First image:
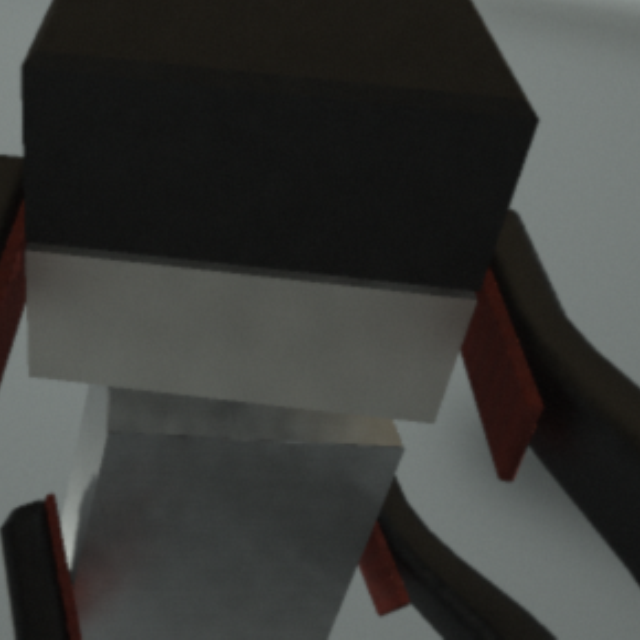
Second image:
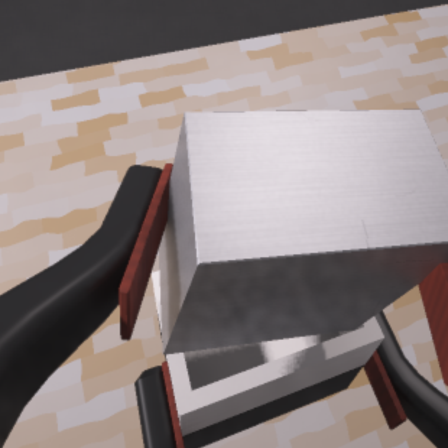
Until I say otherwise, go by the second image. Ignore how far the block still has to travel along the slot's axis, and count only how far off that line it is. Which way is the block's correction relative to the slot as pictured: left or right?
Right
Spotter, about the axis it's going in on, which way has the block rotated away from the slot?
Clockwise
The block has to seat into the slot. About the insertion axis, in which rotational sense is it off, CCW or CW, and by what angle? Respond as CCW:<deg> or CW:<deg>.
CW:9
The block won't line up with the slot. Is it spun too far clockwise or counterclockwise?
It's spun 9° too far clockwise.
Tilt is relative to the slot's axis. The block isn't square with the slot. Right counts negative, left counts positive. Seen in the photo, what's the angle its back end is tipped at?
-9°
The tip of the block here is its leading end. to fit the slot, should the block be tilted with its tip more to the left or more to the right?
right
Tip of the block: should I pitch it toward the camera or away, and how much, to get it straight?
Toward, 2°
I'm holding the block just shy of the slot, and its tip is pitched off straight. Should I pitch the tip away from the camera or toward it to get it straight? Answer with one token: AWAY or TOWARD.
TOWARD
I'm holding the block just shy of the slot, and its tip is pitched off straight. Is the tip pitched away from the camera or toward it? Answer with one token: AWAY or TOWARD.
AWAY
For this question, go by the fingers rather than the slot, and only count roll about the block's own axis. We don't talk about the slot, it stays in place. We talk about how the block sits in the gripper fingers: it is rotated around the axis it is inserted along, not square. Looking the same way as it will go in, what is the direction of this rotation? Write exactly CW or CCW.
CCW
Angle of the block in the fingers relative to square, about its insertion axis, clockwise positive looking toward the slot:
-16°
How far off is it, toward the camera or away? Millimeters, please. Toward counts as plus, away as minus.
+2 mm
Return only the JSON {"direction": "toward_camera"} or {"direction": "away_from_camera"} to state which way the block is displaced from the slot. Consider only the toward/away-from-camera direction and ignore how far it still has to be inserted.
{"direction": "toward_camera"}
